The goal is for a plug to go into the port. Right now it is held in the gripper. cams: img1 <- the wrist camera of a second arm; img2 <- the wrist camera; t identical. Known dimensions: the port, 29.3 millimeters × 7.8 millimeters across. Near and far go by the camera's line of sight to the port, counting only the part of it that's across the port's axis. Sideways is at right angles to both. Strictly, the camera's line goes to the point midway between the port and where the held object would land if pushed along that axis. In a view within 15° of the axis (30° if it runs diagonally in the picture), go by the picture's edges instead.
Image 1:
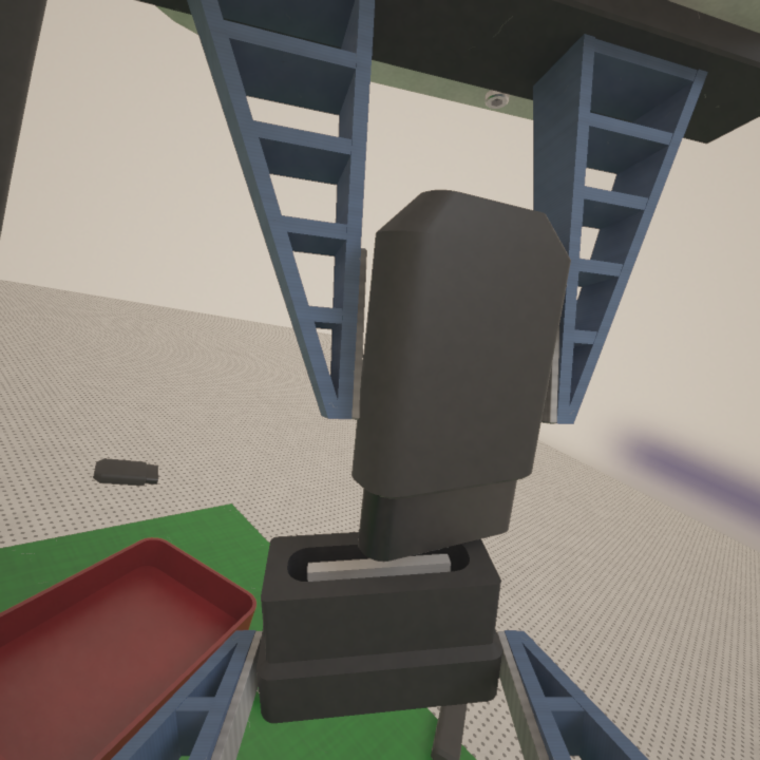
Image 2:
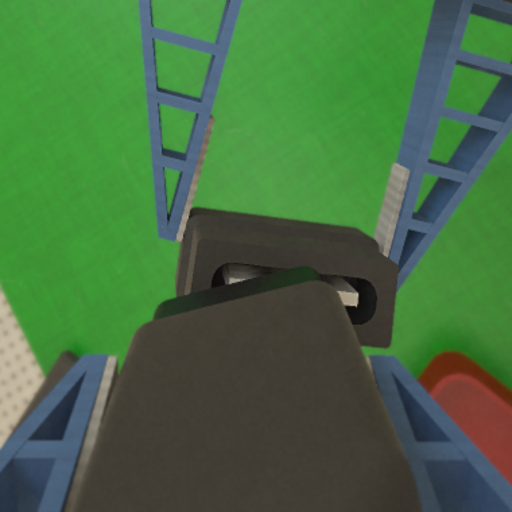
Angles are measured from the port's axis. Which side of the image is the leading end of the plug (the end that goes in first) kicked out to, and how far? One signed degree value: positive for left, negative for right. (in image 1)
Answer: 5°
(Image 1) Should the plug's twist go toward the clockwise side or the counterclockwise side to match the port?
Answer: clockwise
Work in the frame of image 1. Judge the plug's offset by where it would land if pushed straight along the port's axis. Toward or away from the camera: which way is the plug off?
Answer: Away from the camera
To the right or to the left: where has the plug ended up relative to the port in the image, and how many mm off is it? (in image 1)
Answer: To the right, 9.3 mm
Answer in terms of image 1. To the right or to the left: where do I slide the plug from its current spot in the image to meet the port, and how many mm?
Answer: To the left, 9.3 mm
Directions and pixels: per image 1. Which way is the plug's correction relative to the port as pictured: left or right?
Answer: Left
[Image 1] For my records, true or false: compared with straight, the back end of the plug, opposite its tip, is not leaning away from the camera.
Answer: False
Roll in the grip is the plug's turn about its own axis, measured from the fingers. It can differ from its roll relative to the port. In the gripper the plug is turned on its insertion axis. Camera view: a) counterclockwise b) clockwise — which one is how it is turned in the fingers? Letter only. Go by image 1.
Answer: a
